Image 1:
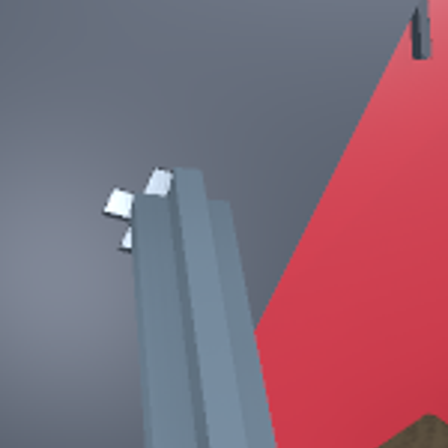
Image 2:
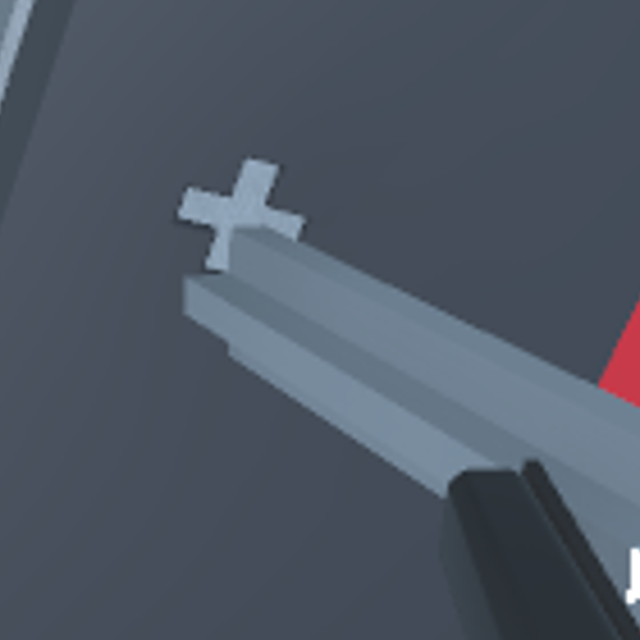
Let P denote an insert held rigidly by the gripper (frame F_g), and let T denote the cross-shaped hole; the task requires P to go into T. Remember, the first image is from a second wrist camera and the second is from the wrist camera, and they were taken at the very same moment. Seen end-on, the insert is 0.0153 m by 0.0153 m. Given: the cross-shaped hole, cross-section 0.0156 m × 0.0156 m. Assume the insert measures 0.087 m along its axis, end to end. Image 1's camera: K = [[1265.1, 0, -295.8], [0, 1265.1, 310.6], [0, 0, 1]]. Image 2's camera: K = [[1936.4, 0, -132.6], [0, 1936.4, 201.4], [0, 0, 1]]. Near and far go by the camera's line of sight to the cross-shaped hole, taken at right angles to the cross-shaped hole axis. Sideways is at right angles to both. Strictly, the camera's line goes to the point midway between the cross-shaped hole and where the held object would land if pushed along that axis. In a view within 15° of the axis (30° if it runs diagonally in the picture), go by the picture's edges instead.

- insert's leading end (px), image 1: (178, 206)
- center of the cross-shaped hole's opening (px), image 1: (150, 212)
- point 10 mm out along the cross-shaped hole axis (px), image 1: (168, 232)
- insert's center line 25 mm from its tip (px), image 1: (188, 288)
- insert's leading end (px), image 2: (244, 288)
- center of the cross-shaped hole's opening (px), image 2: (243, 221)
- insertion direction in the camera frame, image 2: [0.00, -0.40, 0.91]
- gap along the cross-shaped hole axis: 9.4 mm
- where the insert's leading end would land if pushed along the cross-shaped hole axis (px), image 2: (230, 254)
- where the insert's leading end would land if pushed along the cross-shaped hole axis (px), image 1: (160, 188)
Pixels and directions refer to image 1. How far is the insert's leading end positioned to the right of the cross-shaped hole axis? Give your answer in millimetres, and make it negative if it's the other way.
1.2
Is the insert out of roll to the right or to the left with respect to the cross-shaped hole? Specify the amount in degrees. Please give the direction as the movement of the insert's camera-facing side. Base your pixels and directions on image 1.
left, 15°
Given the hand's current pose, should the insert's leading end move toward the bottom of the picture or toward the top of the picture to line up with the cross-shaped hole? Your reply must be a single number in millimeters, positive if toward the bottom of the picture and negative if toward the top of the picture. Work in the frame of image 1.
4.5
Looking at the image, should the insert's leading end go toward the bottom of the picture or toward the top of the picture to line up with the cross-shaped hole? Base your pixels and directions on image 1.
down
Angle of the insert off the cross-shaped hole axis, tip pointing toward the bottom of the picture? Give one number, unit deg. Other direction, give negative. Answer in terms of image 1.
-12
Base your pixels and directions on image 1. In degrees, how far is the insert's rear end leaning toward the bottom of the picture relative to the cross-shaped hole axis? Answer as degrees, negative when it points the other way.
12
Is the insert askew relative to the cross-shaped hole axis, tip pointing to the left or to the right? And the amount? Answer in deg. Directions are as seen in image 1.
right, 13°
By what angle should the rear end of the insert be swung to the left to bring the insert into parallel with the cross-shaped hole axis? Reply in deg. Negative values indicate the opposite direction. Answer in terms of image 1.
-13
